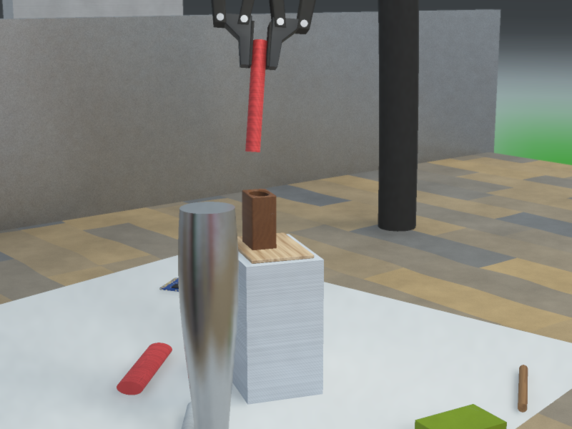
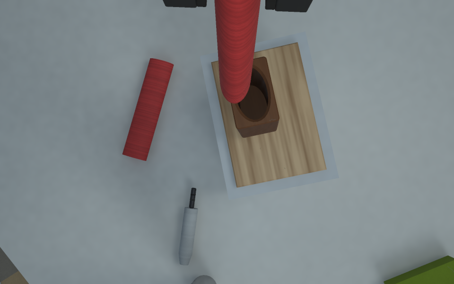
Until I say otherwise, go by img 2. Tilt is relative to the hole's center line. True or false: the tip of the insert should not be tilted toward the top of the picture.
False
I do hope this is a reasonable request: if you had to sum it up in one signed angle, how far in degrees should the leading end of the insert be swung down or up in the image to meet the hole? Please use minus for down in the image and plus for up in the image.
+10°
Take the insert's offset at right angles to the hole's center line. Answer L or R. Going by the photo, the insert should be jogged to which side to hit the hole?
R
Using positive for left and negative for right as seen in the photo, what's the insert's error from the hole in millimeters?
+3.8 mm
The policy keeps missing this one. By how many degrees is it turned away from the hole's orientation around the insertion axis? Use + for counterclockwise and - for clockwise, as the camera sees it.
-14°
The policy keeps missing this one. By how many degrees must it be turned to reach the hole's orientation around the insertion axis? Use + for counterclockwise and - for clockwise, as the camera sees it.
14°
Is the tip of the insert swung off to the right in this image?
No.
